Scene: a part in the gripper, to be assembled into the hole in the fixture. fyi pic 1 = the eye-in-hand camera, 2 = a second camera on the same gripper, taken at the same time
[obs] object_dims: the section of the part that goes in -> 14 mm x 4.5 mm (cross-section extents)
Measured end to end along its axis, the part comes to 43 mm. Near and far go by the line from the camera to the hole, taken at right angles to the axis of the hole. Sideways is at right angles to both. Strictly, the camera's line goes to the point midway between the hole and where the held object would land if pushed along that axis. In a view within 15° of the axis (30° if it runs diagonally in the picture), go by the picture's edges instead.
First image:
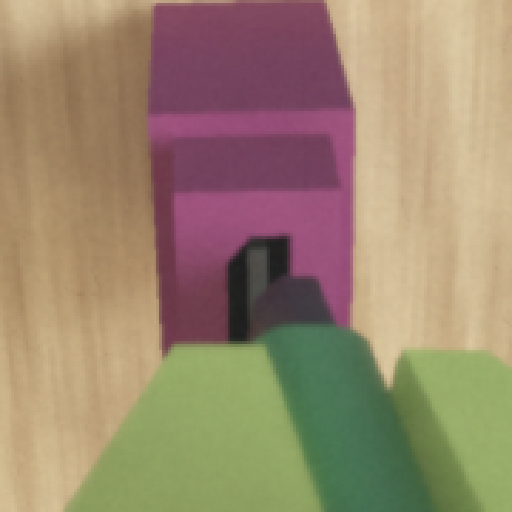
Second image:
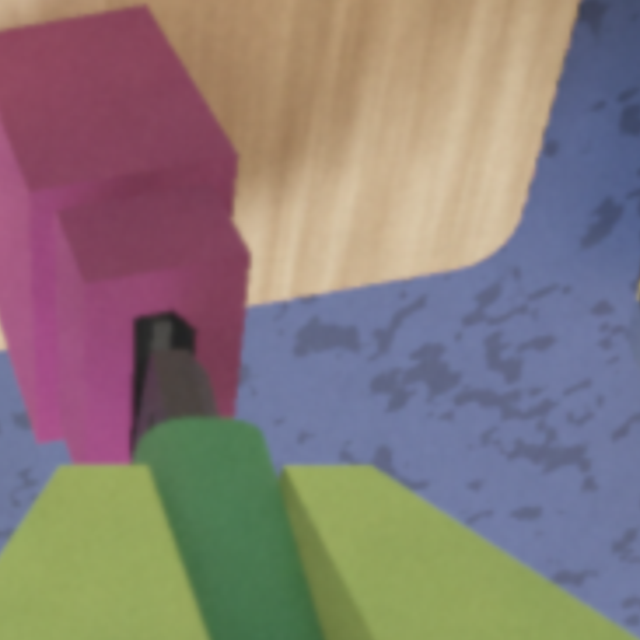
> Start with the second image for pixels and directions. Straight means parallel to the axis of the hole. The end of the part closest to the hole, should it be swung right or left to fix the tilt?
It should be swung left.
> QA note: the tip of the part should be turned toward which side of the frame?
Left
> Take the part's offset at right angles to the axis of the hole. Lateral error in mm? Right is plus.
-0.8 mm
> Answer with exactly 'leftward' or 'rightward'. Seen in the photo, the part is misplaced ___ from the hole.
leftward
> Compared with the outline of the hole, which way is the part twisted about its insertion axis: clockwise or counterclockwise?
It's twisted clockwise.
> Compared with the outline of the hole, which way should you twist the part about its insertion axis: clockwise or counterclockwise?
Twist it counterclockwise.
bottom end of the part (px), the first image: (275, 356)
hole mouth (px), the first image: (259, 318)
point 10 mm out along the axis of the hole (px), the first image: (264, 391)
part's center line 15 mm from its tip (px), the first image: (313, 479)
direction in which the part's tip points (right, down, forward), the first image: [0.00, -0.61, 0.79]
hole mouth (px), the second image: (162, 385)
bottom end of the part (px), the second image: (166, 422)
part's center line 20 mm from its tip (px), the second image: (210, 620)
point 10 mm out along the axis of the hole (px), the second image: (199, 470)
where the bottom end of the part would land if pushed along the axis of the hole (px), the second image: (149, 383)
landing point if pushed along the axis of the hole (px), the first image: (272, 322)
